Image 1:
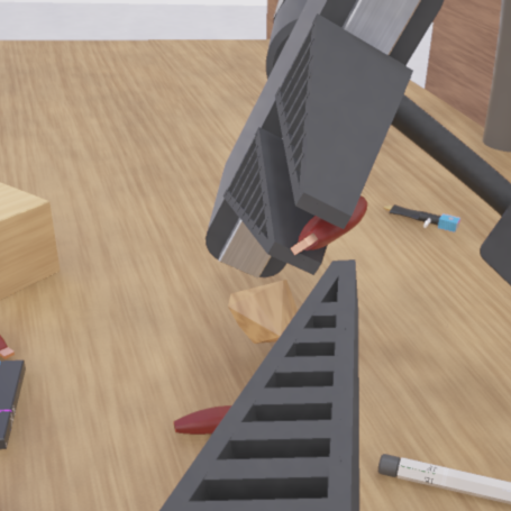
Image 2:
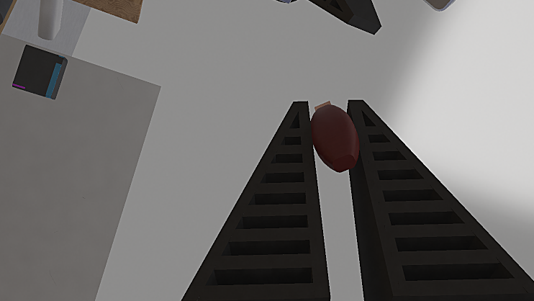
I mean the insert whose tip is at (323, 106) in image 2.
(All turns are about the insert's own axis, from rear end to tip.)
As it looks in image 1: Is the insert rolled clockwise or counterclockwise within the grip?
Clockwise
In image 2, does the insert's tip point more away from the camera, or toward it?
Away
